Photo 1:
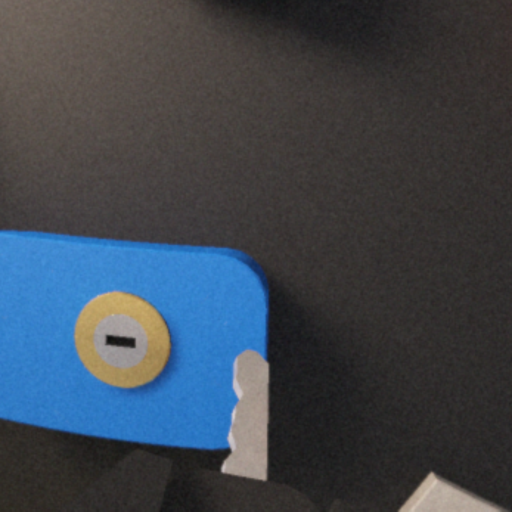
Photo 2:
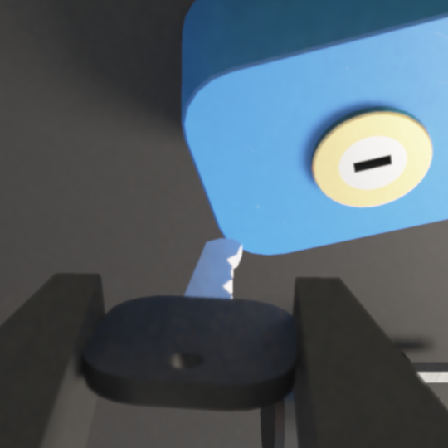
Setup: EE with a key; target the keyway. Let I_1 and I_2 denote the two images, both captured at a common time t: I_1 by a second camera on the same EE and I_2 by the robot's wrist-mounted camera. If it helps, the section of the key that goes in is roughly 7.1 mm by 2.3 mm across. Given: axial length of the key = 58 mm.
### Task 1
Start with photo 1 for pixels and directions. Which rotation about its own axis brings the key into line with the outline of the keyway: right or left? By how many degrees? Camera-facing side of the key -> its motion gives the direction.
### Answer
Left, 15°

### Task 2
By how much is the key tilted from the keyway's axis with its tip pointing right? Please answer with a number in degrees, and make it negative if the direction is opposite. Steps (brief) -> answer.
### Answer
Tip at [250, 354]
30 mm back along its center line: [243, 470]
If it were straight, that would be at [244, 396]
The difference has a component of 3.0 px left
At about 6.34 px/mm, that's 3.0 / 6.34 = 0.5 mm
Its tail end leans asin(0.5 / 30) = 1° that way, so its tip points right
=> +1

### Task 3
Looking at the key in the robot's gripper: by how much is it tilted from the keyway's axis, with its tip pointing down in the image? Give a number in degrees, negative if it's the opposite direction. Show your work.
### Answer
Tip at [250, 354]
30 mm back along its center line: [243, 470]
If it were straight, that would be at [244, 396]
The difference has a component of 81.9 px down in the image
At about 5.54 px/mm, that's 81.9 / 5.54 = 14.8 mm
Its tail end leans asin(14.8 / 30) = 30° that way, so its tip points up in the image
=> -30
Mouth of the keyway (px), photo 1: [120, 341]
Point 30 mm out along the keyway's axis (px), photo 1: [78, 372]
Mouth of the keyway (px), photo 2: [372, 163]
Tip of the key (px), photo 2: [226, 244]
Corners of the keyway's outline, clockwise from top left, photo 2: [352, 162], [391, 154], [392, 164], [354, 172]
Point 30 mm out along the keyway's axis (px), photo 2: [409, 278]
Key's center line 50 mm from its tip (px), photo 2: [189, 362]
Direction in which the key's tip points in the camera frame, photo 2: [0.09, -0.26, 0.96]
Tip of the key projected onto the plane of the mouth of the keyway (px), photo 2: [224, 205]
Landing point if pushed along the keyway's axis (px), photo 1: [252, 343]
